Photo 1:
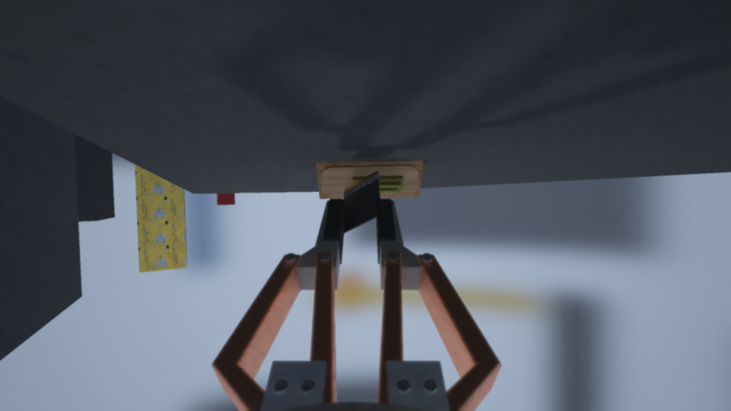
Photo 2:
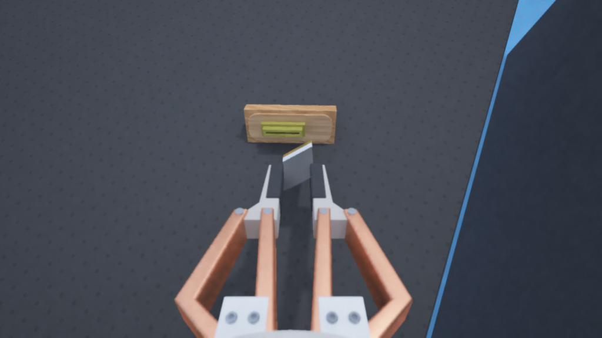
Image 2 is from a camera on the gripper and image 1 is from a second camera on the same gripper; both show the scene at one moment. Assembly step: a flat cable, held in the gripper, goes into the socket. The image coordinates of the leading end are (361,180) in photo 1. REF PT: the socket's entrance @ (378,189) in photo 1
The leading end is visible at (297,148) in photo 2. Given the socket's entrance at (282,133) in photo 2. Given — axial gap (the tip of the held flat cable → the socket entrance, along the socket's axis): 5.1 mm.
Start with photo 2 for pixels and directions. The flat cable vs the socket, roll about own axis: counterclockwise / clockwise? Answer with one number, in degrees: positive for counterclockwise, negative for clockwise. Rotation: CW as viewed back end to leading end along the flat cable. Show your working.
Across its leading end, its midline runs from (283,155) to (311,140)
Matched to the socket, that would run from (280,148) to (313,148)
So it's rolled about 32° counterclockwise
So: 32

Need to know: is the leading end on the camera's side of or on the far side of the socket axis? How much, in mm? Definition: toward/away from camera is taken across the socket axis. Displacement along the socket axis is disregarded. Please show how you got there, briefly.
Photo 2: leading end at (297,148), socket at (282,133)
Photo 1: leading end at (361,180), socket at (378,189)
Let g be the gap along the axis, d the offset away from photo 2's camera, and s the offset to the right in photo 2
s ≈ 13.5 mm
In photo 2 it looks 9.2 mm out along the axis: 0.48 g + 0.88 d - 0.06 s = 9.2
In photo 1 it looks -7.7 mm out along the axis: 0.52 g - 0.81 d - 0.25 s = -7.7
Solving: g = 5.1 mm, d = 8.6 mm
So: 8.6 mm to the far side

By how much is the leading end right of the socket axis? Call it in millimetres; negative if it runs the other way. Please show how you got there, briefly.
Leading end at (297,148), socket at (282,133)
Gap along the axis ≈ 5.1 mm
Pushed straight in, it lands at (297,145)
Its miss has a component of 16.7 px right
Scale that way ≈ 1.23 px/mm
Offset = 16.7 / 1.23 = 13.6 mm
So: 13.6

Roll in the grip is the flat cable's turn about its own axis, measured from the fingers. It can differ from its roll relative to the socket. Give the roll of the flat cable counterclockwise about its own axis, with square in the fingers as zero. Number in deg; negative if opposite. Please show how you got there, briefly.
Across its leading end, its midline runs from (283,155) to (311,140)
Square in the fingers, that would run from (280,148) to (313,148)
So it's rolled about 32° counterclockwise
So: 32
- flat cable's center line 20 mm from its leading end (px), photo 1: (360,196)
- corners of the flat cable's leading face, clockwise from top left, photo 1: (344,188), (377,170), (378,171), (345,189)
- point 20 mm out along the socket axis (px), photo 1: (380,205)
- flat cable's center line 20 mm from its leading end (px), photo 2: (297,161)
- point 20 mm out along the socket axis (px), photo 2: (279,146)
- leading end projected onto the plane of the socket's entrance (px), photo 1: (361,176)

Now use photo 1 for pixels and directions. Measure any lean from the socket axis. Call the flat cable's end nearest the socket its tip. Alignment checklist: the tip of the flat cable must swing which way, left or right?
left
